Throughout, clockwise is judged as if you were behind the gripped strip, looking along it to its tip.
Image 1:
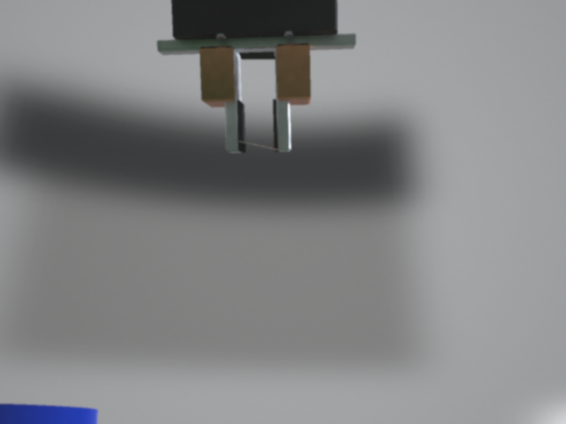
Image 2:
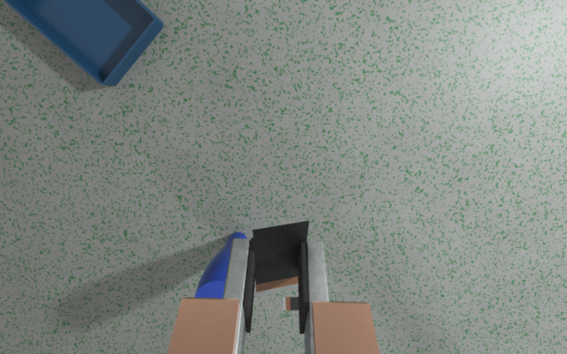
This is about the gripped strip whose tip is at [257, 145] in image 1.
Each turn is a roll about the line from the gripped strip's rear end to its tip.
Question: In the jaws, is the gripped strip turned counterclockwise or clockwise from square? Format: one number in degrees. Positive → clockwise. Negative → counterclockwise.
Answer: -14

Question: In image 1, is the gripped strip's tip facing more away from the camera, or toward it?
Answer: toward
